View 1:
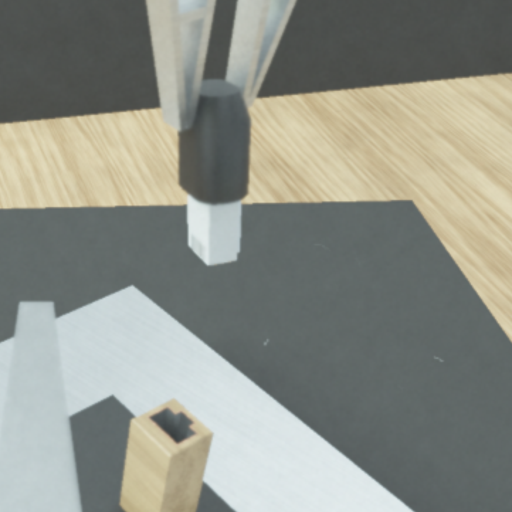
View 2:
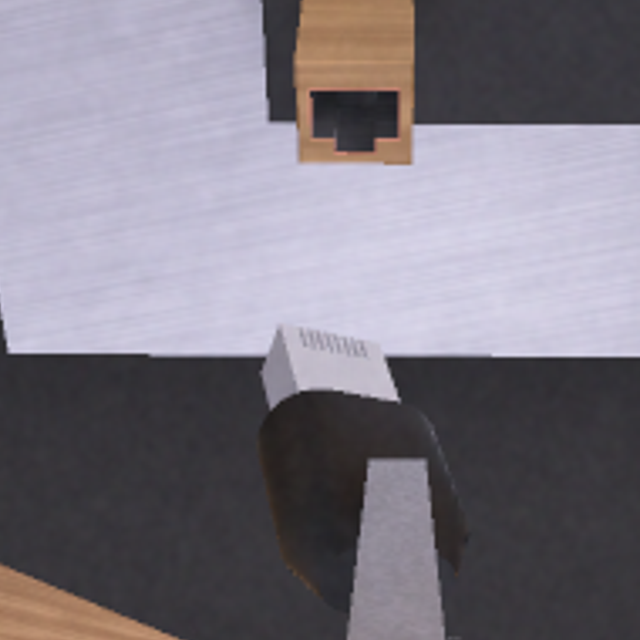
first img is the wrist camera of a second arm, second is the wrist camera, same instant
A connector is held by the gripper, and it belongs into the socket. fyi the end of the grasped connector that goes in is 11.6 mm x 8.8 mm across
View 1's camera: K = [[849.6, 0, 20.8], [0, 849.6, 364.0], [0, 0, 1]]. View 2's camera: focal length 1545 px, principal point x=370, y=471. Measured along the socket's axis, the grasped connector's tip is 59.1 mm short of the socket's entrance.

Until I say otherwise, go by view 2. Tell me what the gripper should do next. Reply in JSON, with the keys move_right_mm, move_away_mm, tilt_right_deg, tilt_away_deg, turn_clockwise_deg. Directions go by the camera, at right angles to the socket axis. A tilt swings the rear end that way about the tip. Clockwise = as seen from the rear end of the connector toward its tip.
{"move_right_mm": 2.4, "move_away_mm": -0.1, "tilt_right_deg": -12, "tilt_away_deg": 0, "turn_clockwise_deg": -21}
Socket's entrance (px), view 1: x=172, y=425
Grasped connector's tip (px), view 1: x=211, y=253
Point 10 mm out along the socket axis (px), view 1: x=177, y=399
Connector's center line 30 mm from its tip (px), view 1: x=213, y=121
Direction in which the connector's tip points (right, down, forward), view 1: [0.11, 0.84, 0.53]
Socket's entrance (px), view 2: x=354, y=114
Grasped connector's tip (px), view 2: x=319, y=356
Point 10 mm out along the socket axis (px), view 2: x=353, y=148
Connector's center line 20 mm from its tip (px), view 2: x=353, y=469
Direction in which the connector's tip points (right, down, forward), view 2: [-0.20, -0.62, 0.76]
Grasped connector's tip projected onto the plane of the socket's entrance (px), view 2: x=337, y=114
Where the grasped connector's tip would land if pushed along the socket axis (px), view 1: x=178, y=430

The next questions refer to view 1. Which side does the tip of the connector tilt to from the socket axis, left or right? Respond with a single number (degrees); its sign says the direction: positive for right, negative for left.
9

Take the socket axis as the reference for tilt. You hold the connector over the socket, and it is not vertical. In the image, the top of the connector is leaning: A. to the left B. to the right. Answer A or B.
A

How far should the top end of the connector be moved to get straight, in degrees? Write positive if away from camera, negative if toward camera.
-9°

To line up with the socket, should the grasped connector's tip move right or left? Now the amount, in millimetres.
Left, 1.8 mm

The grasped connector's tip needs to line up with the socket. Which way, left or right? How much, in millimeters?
Left, 1.8 mm
